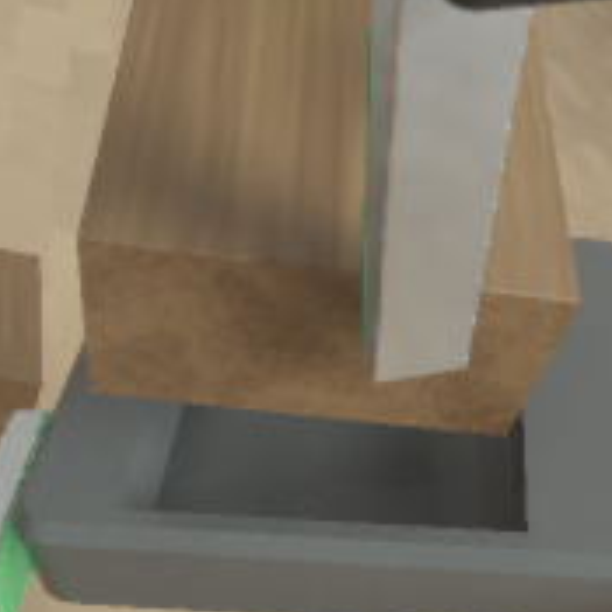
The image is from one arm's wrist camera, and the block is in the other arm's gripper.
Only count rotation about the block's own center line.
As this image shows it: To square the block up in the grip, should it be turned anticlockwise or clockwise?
Anticlockwise
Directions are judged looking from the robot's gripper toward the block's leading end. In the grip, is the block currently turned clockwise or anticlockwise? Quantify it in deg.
12 degrees clockwise
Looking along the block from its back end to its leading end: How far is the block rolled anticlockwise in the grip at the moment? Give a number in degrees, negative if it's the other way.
-12
